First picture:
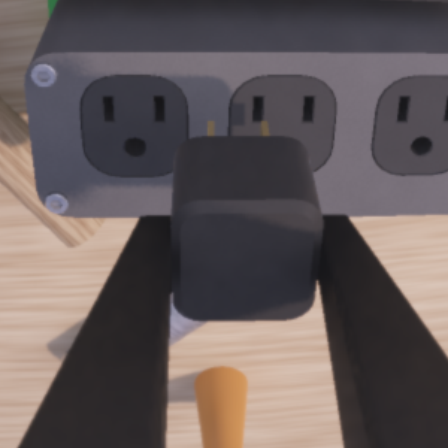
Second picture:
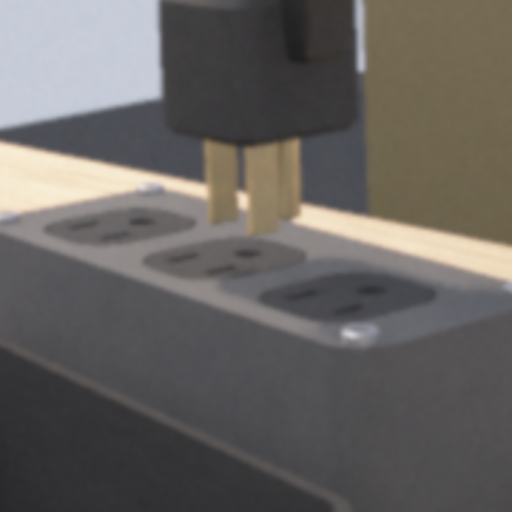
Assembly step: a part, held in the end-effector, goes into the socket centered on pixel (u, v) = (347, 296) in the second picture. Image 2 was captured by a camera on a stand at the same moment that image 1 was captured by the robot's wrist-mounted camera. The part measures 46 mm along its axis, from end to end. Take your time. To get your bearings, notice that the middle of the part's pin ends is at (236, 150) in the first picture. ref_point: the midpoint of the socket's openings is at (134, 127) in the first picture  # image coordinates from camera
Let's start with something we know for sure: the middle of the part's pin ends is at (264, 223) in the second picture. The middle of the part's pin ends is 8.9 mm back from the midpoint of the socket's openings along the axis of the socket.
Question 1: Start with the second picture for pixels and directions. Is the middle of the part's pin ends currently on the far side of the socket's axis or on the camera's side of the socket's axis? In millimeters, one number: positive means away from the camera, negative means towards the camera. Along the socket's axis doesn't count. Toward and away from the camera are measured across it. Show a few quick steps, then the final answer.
The second picture: tip at (264, 223), socket at (347, 296)
The first picture: tip at (236, 150), socket at (134, 127)
Let g be the gap along the axis, d the offset away from the second picture's camera, and s the offset to the right in the second picture
s ≈ -14.9 mm
In the second picture it looks 14.1 mm out along the axis: 0.96 g + 0.28 d + 0.01 s = 14.1
In the first picture it looks 25.3 mm across the axis (right is positive): 0.87 d - 0.5 s = 25.3
Solving: g = 8.9 mm, d = 20.5 mm
Answer: 20.5
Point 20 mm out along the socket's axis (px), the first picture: (128, 170)
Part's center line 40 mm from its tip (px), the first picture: (244, 251)
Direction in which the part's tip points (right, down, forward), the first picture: [0.00, -0.46, 0.89]
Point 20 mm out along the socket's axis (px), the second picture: (343, 187)
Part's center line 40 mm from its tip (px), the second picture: (257, 16)
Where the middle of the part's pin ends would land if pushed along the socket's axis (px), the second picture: (266, 268)
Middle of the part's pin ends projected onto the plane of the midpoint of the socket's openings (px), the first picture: (235, 132)
